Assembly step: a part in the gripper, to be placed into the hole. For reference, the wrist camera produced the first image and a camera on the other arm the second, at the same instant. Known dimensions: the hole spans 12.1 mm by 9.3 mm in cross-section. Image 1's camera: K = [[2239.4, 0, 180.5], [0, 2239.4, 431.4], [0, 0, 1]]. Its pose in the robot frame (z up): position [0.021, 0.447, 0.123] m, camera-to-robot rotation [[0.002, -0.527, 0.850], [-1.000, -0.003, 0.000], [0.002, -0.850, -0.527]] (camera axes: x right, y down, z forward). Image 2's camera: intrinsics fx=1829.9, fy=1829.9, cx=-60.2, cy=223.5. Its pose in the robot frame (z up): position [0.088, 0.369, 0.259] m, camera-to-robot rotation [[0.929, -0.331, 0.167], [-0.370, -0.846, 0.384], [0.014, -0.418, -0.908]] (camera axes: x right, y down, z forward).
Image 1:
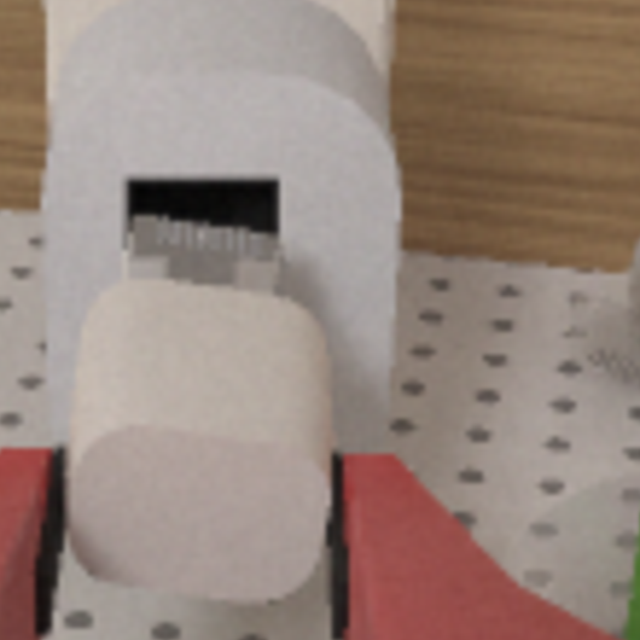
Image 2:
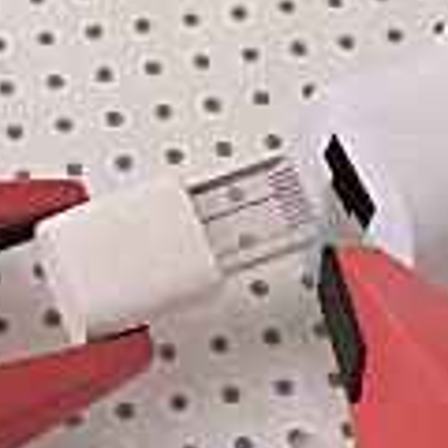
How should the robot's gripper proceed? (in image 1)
Turn the part 9° counterclockwise, as seen from its tail end. Then guide it straight in.
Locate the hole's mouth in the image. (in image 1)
(201, 219)
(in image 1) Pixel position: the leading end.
(202, 261)
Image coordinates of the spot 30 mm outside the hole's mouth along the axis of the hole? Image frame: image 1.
(204, 418)
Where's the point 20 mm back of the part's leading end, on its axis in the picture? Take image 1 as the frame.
(199, 400)
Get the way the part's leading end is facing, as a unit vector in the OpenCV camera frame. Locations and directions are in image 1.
[0.02, -0.54, 0.84]
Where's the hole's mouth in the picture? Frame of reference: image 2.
(349, 181)
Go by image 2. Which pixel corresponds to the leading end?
(300, 199)
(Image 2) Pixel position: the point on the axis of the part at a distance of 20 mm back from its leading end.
(159, 250)
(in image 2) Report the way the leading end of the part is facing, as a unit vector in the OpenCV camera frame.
[0.93, -0.33, 0.15]
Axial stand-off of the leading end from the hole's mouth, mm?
7.2 mm
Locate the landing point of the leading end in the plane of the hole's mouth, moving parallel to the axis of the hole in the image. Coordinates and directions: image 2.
(349, 181)
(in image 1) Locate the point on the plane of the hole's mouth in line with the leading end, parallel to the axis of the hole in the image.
(201, 219)
